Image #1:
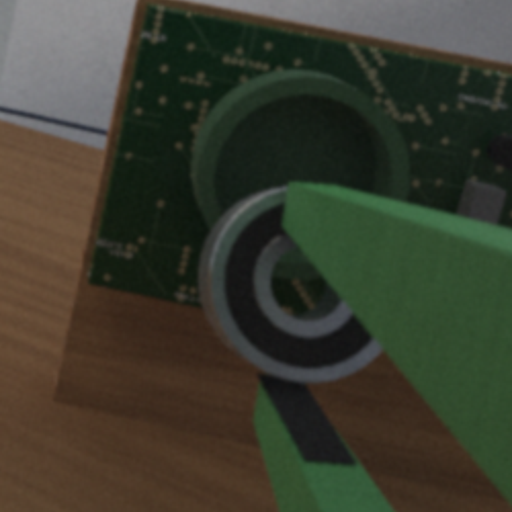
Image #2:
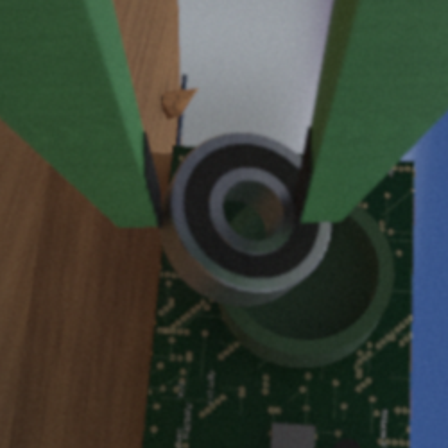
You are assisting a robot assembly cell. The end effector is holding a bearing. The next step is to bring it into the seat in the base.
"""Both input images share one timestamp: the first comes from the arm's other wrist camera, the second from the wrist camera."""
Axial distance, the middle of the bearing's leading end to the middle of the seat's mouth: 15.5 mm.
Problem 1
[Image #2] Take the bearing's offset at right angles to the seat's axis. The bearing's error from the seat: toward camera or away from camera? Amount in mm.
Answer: Away from camera, 0.7 mm.

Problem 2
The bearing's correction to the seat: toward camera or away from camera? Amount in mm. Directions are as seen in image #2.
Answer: Toward camera, 0.7 mm.

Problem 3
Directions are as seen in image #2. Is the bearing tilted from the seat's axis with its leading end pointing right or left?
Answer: Left

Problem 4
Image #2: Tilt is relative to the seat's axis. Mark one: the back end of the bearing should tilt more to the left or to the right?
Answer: left
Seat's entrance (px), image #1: x=302, y=180
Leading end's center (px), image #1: x=290, y=280
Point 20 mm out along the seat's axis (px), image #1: x=326, y=207
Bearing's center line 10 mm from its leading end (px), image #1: x=306, y=283
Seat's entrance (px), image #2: x=304, y=268
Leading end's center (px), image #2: x=237, y=229
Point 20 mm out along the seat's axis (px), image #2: x=313, y=232
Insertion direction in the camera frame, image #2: [0.00, 0.25, 0.97]
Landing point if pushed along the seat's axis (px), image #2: x=236, y=257
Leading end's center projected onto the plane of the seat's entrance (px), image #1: x=275, y=253
